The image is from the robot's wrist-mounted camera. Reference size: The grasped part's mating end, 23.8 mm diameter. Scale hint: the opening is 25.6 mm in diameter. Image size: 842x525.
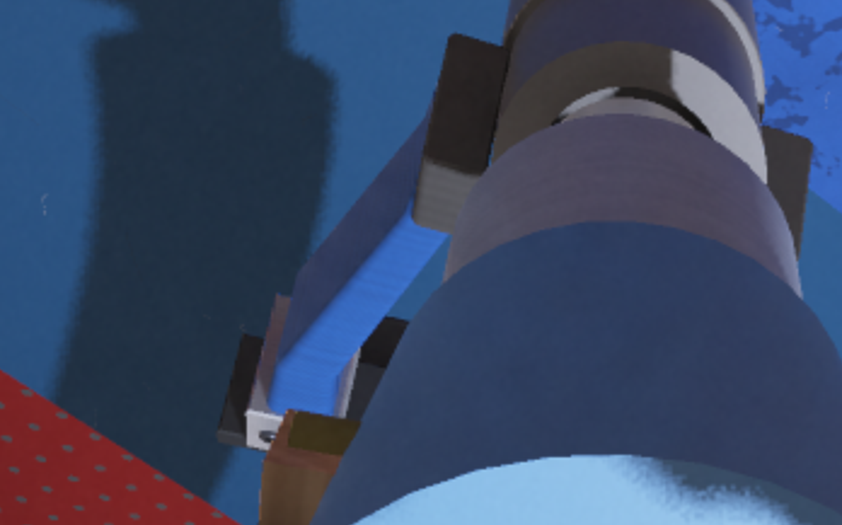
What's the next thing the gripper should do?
Move the grasped part 2.4 mm away from the camera. Then guide it straight in.
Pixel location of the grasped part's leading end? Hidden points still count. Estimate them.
[626, 182]
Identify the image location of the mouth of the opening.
[630, 178]
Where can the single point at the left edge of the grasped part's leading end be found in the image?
[540, 178]
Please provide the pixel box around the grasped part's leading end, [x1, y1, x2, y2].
[540, 99, 711, 259]
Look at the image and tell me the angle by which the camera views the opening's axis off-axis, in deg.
24
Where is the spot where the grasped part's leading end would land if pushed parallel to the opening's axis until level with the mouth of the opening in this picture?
[627, 162]
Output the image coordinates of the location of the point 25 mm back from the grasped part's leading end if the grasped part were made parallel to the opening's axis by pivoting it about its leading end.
[625, 272]
